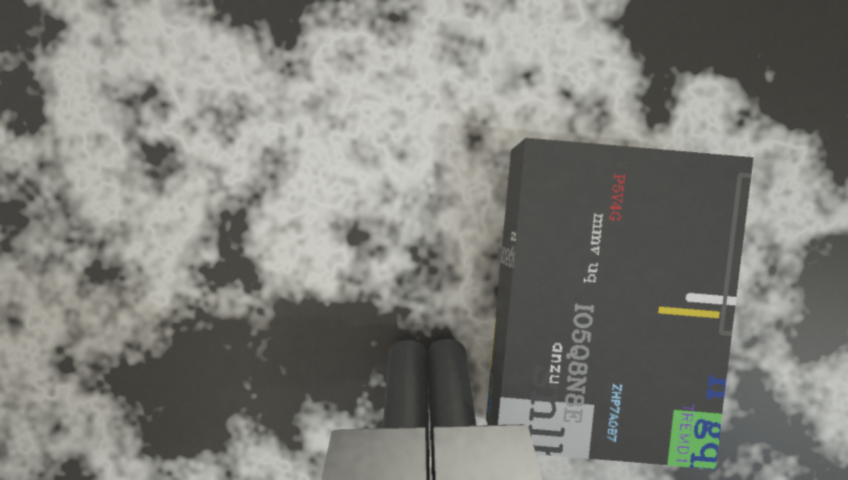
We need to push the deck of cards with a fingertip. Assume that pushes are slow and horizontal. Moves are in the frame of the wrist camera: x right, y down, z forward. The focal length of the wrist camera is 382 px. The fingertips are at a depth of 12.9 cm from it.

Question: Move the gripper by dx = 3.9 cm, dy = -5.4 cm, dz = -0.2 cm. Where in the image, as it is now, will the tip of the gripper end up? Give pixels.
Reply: (546, 190)

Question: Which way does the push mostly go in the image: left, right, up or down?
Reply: up

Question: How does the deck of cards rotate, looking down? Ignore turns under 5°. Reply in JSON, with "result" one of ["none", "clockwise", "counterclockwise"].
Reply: {"result": "clockwise"}
